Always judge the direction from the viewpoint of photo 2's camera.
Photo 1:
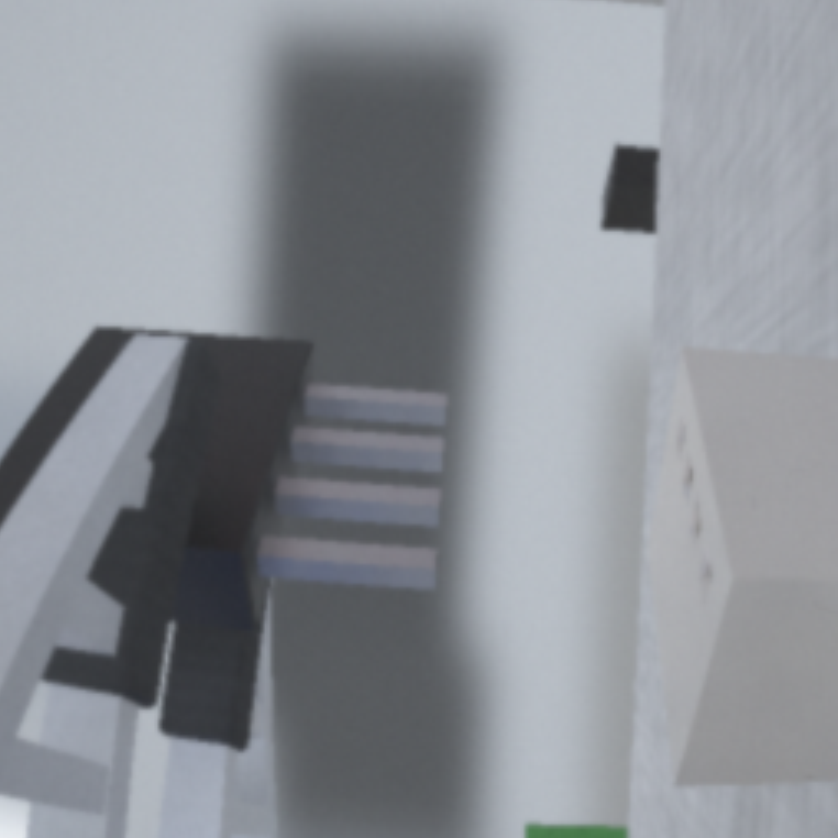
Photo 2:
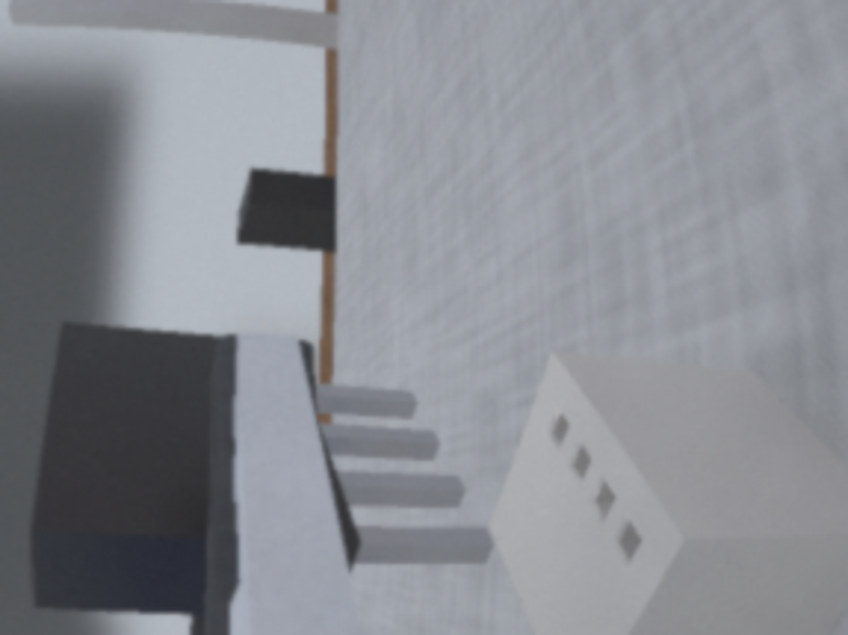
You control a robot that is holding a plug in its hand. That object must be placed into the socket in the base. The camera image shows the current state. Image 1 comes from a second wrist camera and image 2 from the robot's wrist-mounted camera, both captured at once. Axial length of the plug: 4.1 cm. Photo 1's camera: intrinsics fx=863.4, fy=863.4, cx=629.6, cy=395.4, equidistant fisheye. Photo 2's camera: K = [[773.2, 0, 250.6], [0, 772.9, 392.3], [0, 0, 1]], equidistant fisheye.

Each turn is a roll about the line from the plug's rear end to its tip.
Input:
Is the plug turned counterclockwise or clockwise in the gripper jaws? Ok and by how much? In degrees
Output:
counterclockwise, 27.4°

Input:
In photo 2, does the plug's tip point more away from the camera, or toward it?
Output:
away
